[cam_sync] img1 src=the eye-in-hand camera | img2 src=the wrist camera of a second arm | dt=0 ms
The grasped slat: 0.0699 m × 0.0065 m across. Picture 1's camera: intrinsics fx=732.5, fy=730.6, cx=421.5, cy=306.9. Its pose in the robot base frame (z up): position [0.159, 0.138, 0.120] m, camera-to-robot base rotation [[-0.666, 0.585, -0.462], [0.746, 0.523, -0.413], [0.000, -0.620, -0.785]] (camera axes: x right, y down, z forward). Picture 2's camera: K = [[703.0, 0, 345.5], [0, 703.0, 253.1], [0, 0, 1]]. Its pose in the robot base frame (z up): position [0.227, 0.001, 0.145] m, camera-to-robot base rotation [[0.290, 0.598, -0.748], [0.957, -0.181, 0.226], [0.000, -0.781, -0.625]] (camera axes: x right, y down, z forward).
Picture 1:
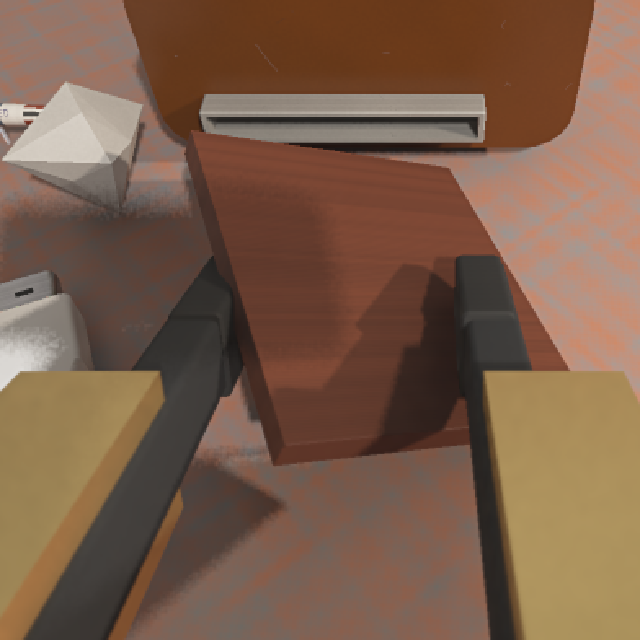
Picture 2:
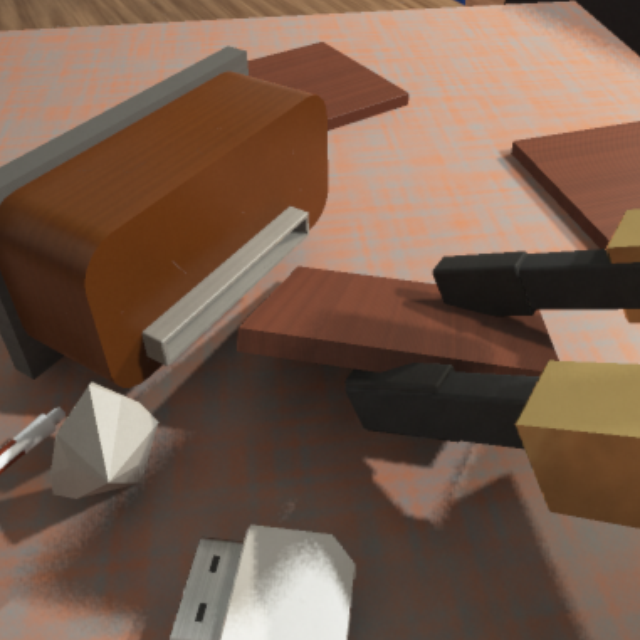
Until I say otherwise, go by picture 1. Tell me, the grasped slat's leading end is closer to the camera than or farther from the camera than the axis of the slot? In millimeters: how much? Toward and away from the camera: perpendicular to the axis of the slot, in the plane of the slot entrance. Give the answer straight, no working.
farther, 1 mm
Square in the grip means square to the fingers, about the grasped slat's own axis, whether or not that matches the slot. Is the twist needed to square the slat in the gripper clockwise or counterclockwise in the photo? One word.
counterclockwise
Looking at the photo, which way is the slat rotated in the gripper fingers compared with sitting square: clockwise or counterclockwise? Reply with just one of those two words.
clockwise
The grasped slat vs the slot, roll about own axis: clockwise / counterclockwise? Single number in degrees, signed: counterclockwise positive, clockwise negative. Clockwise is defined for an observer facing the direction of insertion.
-26
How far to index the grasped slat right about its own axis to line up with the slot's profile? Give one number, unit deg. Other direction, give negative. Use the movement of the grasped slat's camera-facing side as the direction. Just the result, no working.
-26
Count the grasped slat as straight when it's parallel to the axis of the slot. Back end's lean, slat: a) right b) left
a
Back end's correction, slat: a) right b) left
b
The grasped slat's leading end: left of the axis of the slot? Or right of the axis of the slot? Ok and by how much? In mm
left, 3 mm
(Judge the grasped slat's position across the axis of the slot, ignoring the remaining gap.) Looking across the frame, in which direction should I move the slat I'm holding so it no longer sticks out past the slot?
To the right.
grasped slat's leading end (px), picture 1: (328, 160)
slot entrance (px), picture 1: (343, 128)
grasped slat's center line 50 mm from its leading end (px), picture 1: (396, 308)
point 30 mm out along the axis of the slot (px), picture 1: (335, 208)
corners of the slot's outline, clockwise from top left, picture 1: (206, 117), (479, 117), (477, 139), (212, 139)
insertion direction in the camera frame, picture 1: [0.00, -0.78, 0.62]
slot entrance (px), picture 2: (244, 282)
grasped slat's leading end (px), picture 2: (271, 302)
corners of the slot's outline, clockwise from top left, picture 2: (166, 343), (306, 217), (307, 233), (170, 360)
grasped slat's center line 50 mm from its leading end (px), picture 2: (434, 324)
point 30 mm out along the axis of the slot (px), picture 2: (324, 316)
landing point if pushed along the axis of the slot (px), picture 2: (239, 287)
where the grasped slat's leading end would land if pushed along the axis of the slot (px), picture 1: (332, 128)
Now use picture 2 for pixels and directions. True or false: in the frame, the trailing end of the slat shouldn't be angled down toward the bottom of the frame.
False
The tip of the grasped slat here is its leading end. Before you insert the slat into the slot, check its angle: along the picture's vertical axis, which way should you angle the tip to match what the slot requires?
Up
